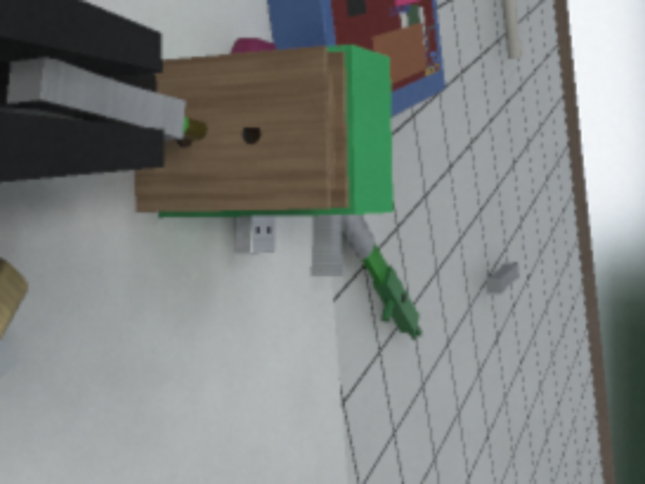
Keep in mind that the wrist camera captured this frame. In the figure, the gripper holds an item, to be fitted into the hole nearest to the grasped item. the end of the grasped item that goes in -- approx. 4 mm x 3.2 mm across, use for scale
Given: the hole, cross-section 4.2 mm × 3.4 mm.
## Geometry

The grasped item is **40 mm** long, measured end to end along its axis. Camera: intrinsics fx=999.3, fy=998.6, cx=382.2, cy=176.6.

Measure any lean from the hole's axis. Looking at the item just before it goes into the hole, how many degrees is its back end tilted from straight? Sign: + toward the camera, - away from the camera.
-8°
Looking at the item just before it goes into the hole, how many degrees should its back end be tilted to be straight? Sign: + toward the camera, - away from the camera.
+8°
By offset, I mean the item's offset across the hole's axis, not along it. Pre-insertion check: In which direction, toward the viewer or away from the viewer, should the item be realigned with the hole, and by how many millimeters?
Toward the viewer, 1.3 mm
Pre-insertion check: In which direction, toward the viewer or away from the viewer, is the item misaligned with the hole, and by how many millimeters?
Away from the viewer, 1.3 mm
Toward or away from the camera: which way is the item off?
Away from the camera
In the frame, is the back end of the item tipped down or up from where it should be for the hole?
up
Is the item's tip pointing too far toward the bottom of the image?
Yes
